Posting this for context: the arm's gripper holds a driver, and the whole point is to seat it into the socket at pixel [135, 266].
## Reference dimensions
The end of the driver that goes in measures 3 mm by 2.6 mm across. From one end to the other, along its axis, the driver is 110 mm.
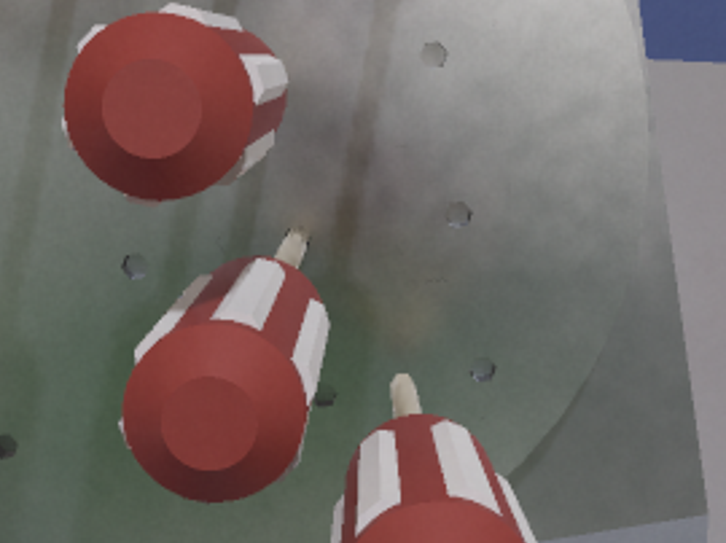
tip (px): [402, 384]
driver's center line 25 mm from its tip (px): [407, 412]
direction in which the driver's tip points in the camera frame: [-0.04, -0.06, 1.00]
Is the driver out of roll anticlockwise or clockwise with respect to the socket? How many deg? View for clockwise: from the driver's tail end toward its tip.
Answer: Unclear from this view: probably between 27° clockwise and 1° anticlockwise. I'd look again from closer, or from another side.
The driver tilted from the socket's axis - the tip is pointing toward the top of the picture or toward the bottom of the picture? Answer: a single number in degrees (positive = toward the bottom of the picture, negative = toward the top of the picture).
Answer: 5
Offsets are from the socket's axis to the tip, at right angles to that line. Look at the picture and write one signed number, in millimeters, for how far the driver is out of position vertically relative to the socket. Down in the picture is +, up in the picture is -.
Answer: +13.5 mm
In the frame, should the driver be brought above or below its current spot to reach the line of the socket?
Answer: Above
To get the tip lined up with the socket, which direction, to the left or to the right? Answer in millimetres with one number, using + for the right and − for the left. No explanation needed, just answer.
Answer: -34.7
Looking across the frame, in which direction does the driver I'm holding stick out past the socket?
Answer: To the right.
